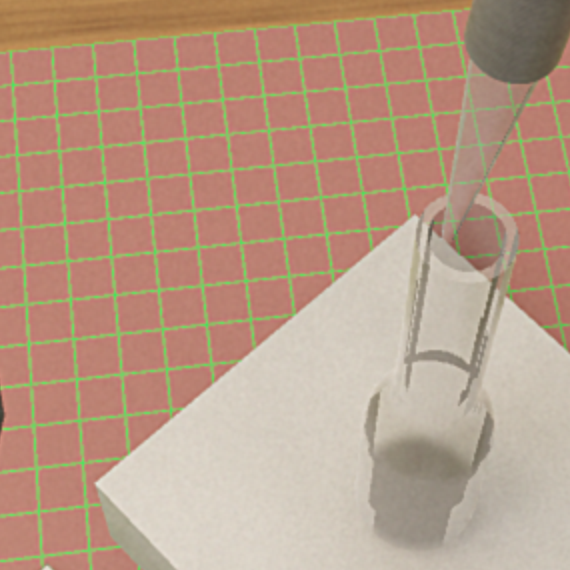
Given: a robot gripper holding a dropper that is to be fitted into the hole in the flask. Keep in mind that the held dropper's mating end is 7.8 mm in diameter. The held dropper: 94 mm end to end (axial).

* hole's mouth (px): (467, 236)
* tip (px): (447, 237)
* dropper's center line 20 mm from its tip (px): (474, 158)
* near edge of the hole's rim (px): (460, 271)
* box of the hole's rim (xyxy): [427, 202, 506, 271]
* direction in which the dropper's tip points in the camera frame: [-0.10, 0.38, 0.92]
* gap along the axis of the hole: 2.0 mm
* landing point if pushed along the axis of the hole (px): (446, 244)
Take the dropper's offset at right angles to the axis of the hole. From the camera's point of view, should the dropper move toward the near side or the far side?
Toward the far side.
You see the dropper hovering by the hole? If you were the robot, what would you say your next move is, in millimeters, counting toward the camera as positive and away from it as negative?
-1.7 mm
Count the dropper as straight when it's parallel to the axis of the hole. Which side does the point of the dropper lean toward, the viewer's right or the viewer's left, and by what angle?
The viewer's left, 4°
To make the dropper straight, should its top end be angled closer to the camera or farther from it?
It should be angled farther from the camera.
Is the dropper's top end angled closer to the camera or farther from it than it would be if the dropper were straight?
It's angled closer to the camera.
